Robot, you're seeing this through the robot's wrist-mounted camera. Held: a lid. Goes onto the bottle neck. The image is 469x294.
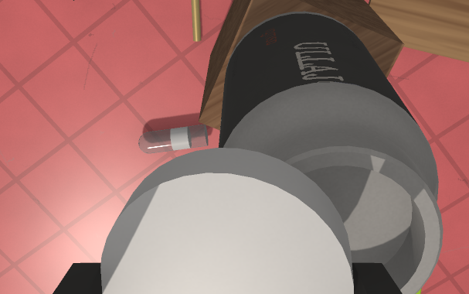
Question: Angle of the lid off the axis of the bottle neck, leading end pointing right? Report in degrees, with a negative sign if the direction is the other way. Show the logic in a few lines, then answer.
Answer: Leading end at [231, 255]
10 mm back along its center line: [225, 281]
If it were straight, that would be at [230, 282]
The difference has a component of 5.0 px left
At about 4.51 px/mm, that's 5.0 / 4.51 = 1.1 mm
Its rear end leans asin(1.1 / 10) = 6° that way, so its leading end points right
Answer: 6

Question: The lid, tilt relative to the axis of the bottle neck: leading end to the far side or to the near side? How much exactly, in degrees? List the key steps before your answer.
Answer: Leading end at [231, 255]
10 mm back along its center line: [225, 281]
If it were straight, that would be at [230, 282]
The difference has a component of 1.5 px to the near side
At about 3.87 px/mm, that's 1.5 / 3.87 = 0.4 mm
Its rear end leans asin(0.4 / 10) = 2° that way, so its leading end points to the far side
Answer: Far side, 2°

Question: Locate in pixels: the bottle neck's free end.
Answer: [339, 242]

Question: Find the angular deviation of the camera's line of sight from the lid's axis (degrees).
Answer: 34°

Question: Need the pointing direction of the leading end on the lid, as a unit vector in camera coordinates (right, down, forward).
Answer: [0.14, -0.28, 0.95]

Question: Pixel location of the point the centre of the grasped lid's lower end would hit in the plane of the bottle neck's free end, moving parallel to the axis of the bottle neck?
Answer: [232, 247]

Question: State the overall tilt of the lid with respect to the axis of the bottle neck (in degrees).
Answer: 7°
